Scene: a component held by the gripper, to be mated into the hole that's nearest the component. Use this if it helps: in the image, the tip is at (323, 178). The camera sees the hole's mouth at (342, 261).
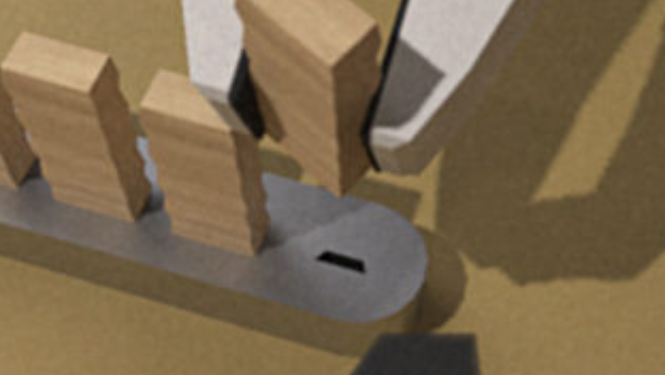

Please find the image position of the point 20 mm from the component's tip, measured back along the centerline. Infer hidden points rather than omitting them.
(316, 110)
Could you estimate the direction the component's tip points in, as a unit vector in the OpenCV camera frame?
[-0.04, 0.27, 0.96]
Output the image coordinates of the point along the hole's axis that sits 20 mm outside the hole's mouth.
(339, 189)
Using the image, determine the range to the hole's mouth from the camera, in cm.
18.1 cm
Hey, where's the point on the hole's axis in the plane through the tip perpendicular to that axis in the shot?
(338, 163)
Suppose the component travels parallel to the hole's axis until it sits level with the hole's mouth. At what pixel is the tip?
(329, 274)
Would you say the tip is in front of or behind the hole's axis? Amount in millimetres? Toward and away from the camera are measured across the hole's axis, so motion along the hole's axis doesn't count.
2.4 mm in front
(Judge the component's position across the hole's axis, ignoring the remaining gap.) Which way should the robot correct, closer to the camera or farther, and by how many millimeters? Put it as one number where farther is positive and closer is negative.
+2.4 mm
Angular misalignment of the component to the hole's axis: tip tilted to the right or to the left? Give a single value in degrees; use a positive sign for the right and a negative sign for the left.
1
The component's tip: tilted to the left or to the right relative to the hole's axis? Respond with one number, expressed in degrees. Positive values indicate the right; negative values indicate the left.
1
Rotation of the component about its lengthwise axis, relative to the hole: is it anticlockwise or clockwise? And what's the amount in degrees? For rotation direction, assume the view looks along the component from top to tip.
24° clockwise
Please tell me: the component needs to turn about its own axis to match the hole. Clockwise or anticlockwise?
Anticlockwise
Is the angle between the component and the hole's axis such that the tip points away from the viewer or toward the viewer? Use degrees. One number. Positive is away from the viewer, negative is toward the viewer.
11
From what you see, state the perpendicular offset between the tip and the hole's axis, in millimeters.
3.2
